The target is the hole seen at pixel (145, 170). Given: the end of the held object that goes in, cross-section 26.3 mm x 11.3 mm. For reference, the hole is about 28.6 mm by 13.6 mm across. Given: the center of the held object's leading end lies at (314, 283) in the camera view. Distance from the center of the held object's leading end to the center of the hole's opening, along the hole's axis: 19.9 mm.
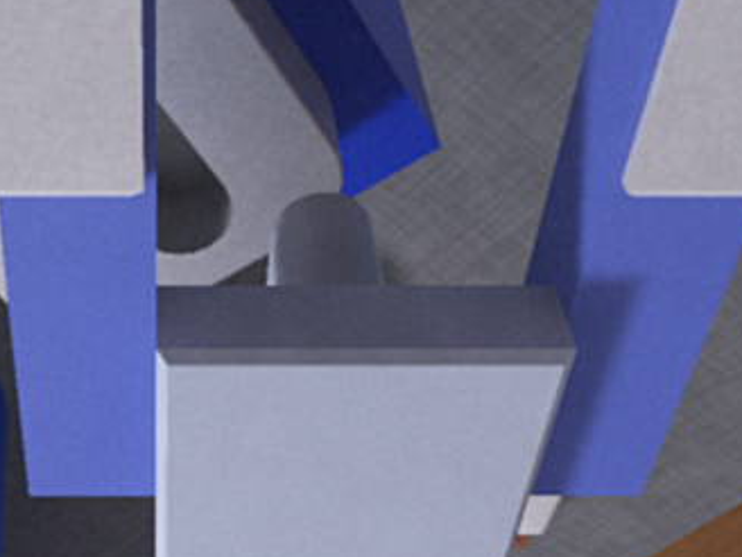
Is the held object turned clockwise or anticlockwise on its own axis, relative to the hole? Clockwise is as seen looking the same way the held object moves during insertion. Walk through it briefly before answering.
Across its leading end, its midline runs from (276, 283) to (352, 283)
Matched to the hole, that would run from (282, 300) to (347, 265)
So it's rolled about 36° clockwise
=> clockwise
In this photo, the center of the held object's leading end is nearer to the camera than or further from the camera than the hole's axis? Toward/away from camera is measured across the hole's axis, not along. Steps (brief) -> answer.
Leading end at (314, 283), hole at (145, 170)
Gap along the axis ≈ 19.9 mm
Pushed straight in, it lands at (301, 187)
Its miss has a component of 29.2 px further from the camera
Scale that way ≈ 6.83 px/mm
Offset = 29.2 / 6.83 = 4.3 mm
=> further
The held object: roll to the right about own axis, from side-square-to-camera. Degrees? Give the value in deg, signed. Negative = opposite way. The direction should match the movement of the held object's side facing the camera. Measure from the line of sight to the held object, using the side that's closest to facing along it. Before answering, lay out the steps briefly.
Across its leading end, its midline runs from (276, 283) to (352, 283)
Square to the camera, that would run from (276, 289) to (352, 277)
So it's rolled about 11° to the right
=> 11
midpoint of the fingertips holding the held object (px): (327, 457)
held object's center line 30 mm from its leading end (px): (339, 467)
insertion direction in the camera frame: [0.00, -0.73, 0.68]
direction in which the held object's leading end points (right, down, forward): [0.00, -0.73, 0.68]
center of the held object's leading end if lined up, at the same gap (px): (144, 266)
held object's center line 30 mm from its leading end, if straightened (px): (339, 467)
